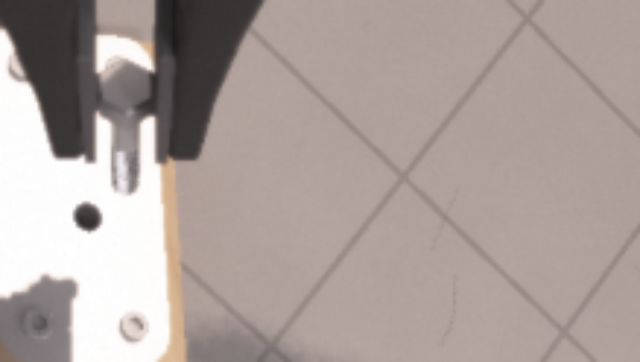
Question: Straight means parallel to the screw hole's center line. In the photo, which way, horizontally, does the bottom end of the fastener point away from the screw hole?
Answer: Right

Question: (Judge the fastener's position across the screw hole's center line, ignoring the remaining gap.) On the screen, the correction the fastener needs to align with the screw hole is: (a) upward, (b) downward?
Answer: (a) upward

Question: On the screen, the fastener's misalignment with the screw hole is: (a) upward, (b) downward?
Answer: (b) downward

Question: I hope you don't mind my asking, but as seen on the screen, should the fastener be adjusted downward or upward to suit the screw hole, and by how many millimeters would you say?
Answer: Upward, 3.4 mm

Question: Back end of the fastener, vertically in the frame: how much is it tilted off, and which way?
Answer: 6°, up
